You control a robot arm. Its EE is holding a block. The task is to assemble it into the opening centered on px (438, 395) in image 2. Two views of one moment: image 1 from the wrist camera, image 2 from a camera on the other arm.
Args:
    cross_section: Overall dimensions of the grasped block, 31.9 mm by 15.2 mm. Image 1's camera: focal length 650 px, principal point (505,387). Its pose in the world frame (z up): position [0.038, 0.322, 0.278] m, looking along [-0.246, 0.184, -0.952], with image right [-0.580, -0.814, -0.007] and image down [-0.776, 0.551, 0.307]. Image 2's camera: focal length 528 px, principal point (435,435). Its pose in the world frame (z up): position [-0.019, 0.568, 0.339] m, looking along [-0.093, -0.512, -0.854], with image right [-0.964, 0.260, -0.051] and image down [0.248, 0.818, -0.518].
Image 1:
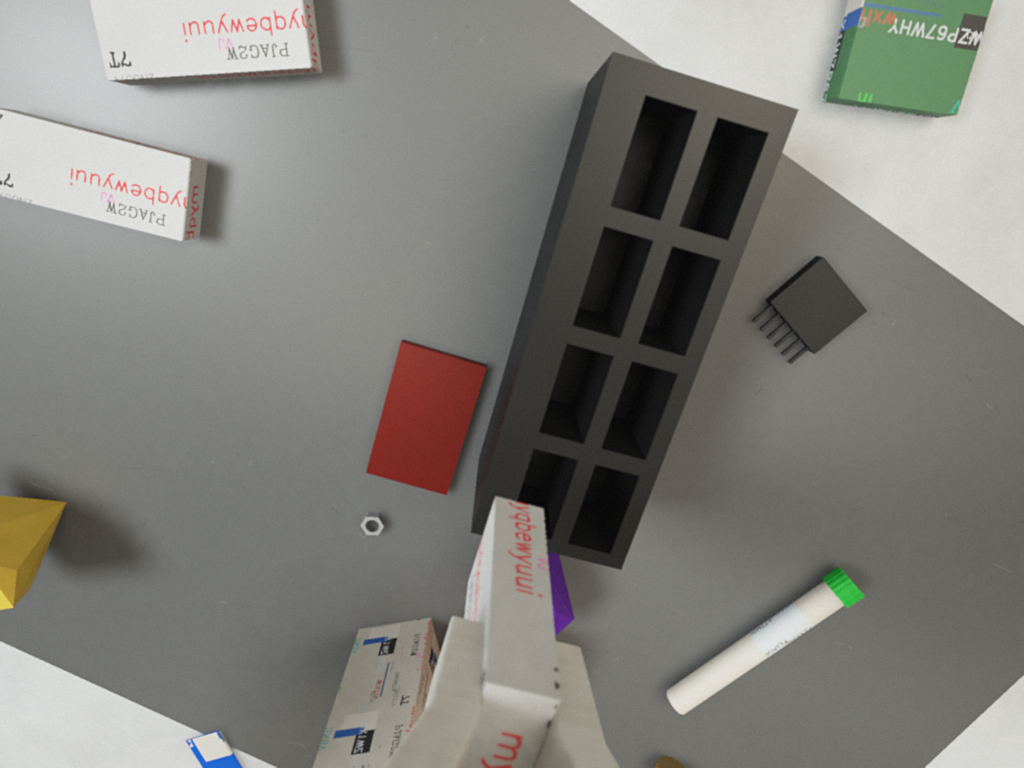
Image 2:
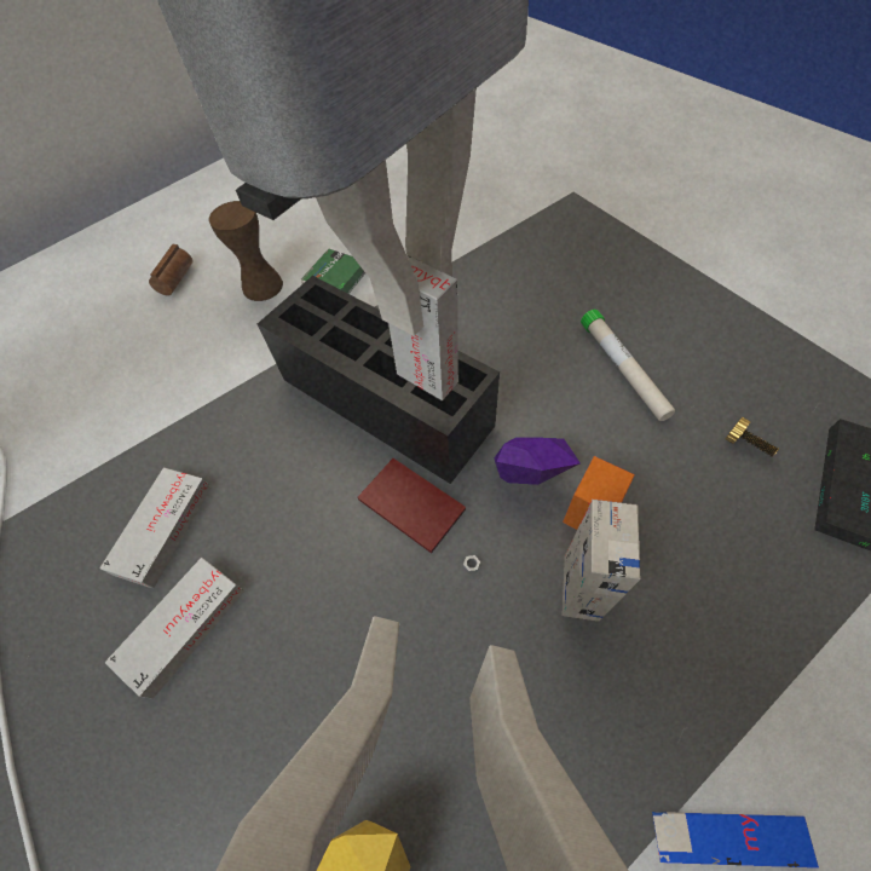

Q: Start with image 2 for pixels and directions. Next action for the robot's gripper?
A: Move the block 6 mm right and 12 mm away from the camera. Then slide it straight in.
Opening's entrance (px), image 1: (542,495)
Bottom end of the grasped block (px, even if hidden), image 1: (505,545)
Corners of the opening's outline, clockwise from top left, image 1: (533,448), (578,460), (551,539), (508,528)
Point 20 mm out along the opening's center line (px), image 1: (545,522)
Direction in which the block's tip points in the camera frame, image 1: [0.01, -0.32, 0.95]
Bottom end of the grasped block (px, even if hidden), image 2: (427,378)
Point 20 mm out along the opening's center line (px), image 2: (437,376)
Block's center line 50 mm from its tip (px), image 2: (421,316)
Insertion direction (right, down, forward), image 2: [0.05, 0.52, 0.85]
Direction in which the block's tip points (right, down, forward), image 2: [0.04, 0.51, 0.86]
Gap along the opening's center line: 34 mm
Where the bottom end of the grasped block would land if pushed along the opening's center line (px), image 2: (431,412)
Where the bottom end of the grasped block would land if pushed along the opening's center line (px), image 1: (505,494)
